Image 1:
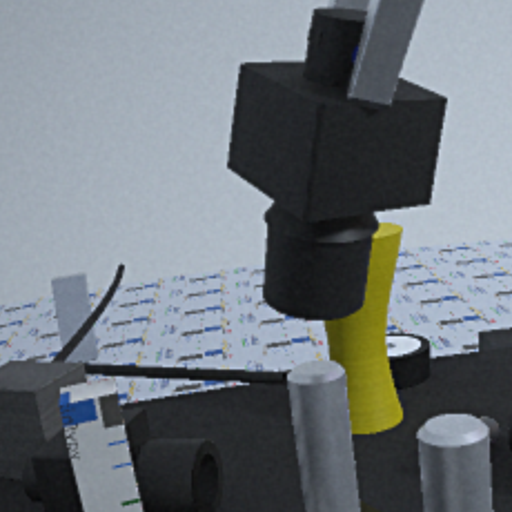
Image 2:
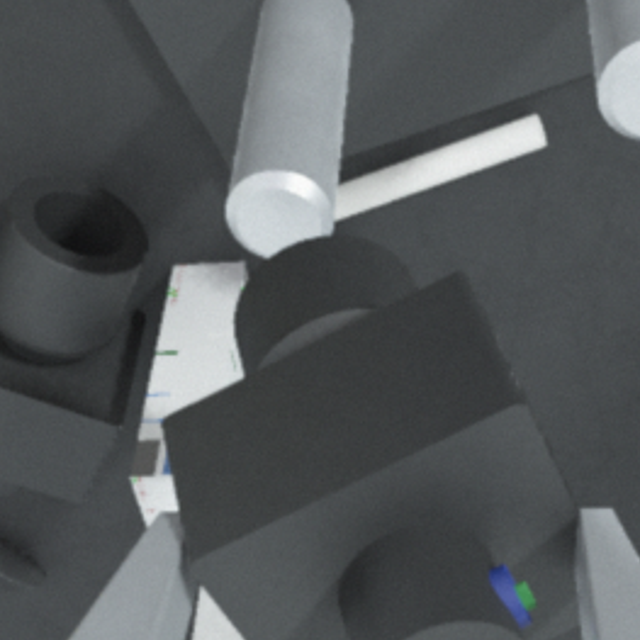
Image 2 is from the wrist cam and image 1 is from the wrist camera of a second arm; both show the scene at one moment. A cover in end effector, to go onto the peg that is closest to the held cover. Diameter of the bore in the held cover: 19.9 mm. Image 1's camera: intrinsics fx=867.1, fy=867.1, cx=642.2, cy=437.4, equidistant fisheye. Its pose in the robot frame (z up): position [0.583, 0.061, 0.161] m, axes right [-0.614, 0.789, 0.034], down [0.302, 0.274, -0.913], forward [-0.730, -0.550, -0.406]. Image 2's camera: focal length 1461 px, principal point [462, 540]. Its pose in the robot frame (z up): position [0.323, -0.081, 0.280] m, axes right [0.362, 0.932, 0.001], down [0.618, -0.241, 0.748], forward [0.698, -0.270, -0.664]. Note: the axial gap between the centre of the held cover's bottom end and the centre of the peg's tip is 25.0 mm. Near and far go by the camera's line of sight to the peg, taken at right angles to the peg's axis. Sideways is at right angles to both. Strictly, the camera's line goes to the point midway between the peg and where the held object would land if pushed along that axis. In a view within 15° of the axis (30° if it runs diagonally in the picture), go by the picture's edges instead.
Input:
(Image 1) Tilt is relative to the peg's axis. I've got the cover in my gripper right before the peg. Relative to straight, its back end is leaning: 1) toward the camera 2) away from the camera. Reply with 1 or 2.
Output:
1

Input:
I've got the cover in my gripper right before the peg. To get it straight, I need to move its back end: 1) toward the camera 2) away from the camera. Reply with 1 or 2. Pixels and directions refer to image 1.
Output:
2

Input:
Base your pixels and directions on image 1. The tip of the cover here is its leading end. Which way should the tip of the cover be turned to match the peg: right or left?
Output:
Right

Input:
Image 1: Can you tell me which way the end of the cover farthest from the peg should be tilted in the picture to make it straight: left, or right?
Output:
Left

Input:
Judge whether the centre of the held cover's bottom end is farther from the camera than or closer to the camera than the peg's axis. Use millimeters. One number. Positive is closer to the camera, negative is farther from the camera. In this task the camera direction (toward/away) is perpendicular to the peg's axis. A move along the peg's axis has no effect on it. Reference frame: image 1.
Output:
9.7

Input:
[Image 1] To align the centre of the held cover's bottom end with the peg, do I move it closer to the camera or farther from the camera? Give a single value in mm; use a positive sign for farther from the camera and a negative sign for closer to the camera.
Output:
9.7

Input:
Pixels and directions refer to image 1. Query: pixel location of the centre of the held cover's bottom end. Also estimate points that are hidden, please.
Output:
[313, 296]

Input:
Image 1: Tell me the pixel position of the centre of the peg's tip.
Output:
[315, 367]

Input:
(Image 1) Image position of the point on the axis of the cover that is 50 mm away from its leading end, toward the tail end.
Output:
[333, 131]

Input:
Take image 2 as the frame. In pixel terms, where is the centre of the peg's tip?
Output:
[279, 223]

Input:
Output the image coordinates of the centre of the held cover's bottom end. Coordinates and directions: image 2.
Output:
[327, 318]

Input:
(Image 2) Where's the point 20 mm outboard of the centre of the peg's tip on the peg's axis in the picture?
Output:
[269, 298]

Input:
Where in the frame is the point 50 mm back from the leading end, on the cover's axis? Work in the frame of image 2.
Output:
[393, 514]

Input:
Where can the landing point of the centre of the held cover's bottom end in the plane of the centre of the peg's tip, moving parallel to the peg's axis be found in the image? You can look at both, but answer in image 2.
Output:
[336, 224]

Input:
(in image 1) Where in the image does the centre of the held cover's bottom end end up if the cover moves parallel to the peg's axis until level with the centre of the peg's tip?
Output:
[321, 377]

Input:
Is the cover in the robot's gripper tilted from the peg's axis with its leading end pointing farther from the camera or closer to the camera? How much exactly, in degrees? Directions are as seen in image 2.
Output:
farther, 10°

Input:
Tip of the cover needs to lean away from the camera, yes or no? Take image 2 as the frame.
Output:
No

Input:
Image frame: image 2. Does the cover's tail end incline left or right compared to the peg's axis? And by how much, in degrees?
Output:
right, 13°
